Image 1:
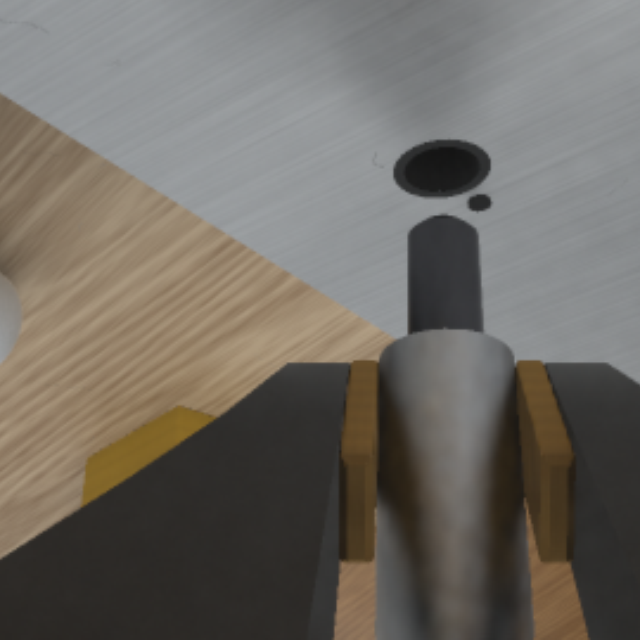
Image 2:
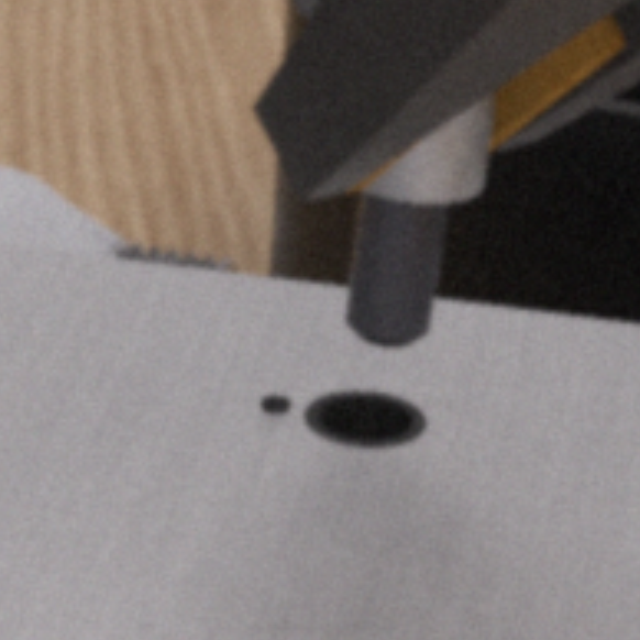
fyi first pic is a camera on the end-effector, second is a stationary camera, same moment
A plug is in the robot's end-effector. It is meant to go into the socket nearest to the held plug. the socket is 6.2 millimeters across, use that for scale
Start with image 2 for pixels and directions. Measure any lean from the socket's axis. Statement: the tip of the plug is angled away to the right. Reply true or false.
false

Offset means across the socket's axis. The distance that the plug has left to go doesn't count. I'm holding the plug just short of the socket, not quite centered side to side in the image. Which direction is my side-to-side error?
Rightward.

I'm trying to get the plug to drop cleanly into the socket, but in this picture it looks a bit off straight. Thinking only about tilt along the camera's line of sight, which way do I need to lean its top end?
Toward the camera
